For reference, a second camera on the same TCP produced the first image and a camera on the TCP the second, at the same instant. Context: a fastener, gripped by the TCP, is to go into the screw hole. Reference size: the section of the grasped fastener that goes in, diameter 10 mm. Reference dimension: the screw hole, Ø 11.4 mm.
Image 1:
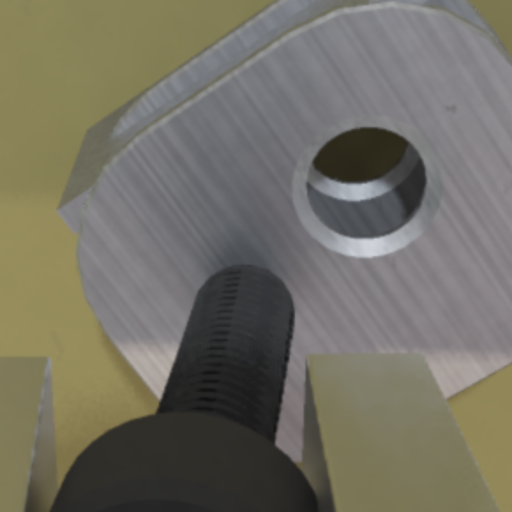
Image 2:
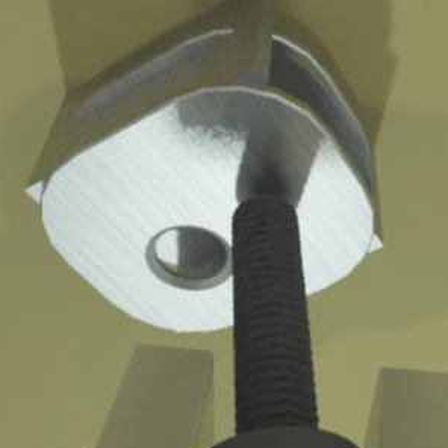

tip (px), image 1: [245, 310]
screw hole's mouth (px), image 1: [367, 187]
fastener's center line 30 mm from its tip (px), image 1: [207, 458]
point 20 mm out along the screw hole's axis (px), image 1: [385, 271]
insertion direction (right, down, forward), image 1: [0.08, -0.42, 0.90]
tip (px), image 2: [264, 218]
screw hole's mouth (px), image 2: [190, 259]
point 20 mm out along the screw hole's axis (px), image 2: [174, 357]
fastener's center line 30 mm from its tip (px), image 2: [275, 390]
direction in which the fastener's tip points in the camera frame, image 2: [-0.10, -0.74, 0.66]
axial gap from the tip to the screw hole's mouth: 0.0029 m
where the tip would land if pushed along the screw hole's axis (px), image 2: [265, 206]
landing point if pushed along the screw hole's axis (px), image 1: [245, 297]
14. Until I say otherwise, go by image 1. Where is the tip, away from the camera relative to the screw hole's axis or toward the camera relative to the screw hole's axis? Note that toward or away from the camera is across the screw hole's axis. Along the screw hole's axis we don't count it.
away
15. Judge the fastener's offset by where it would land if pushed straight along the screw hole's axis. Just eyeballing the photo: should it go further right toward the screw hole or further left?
It should go further right.
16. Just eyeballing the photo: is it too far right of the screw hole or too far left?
It's too far left.
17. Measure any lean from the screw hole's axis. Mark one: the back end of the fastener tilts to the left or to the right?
left
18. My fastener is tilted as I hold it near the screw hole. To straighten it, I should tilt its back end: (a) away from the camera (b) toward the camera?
a
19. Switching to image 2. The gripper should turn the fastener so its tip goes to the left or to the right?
So the tip goes to the right.
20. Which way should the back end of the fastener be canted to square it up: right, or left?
It should be canted left.
